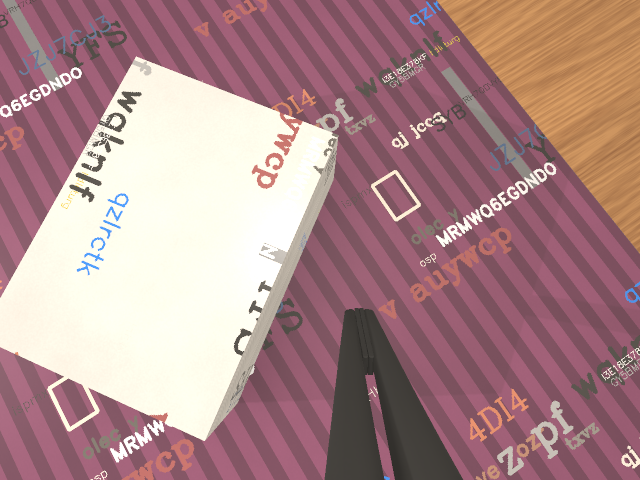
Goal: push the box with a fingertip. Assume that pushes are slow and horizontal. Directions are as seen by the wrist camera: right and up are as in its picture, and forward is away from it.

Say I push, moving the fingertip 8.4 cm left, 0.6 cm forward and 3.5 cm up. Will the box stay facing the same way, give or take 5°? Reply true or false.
true
